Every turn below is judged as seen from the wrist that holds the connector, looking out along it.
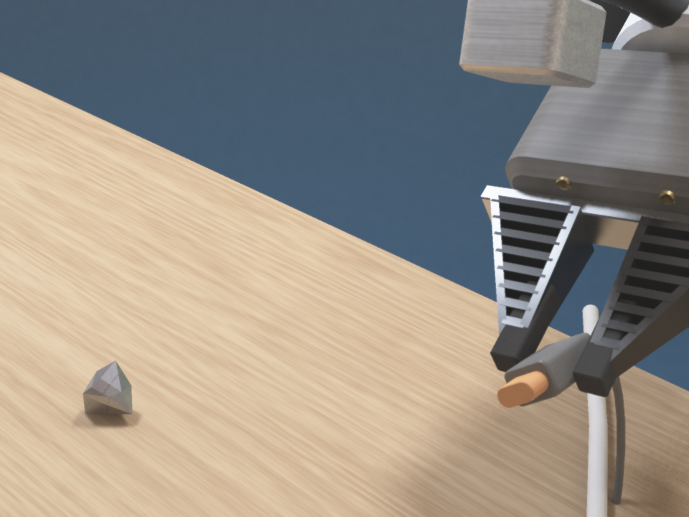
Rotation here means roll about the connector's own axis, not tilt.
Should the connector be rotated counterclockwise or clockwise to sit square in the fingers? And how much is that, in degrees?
30° counterclockwise
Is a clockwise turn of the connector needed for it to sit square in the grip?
no
